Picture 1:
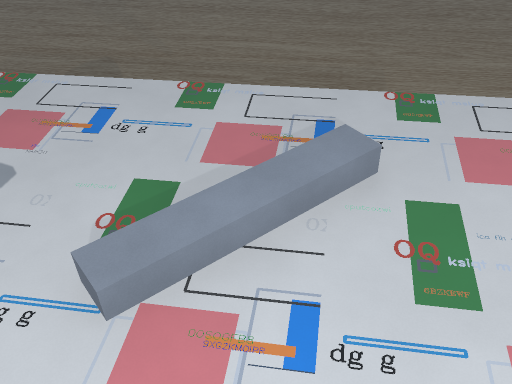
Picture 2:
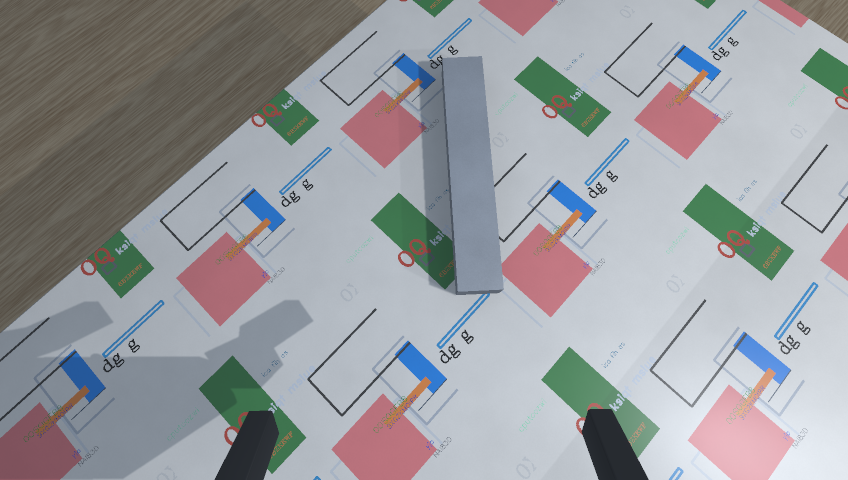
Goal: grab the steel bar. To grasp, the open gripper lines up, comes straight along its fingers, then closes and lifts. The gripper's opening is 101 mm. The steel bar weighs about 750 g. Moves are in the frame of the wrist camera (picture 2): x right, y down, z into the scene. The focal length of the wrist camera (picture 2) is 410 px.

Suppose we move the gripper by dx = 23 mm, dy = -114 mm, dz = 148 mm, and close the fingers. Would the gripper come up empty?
No.

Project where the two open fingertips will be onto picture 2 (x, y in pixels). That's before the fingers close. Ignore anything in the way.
[386, 161] and [533, 159]

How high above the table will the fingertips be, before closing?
17 mm

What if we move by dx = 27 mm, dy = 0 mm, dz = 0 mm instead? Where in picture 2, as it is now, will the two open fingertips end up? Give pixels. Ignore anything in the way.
[356, 422] and [666, 421]

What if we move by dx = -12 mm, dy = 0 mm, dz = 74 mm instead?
[305, 357] and [503, 356]
